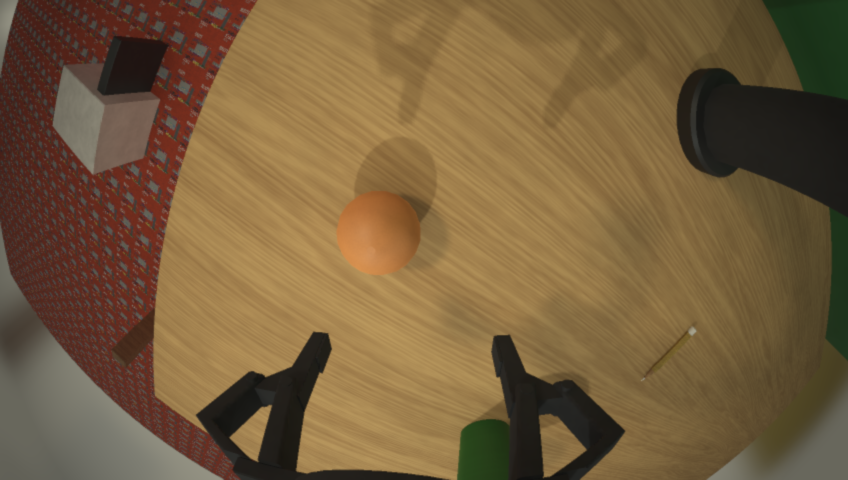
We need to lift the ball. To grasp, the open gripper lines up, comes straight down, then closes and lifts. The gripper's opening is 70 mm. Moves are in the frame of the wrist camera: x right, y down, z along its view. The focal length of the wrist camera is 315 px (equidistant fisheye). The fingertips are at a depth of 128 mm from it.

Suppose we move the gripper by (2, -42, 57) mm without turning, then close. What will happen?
A finger hits the ball on the way in.

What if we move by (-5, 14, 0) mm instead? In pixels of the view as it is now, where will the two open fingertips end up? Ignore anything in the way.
(321, 368) and (479, 373)

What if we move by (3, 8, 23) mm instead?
(350, 342) and (488, 343)
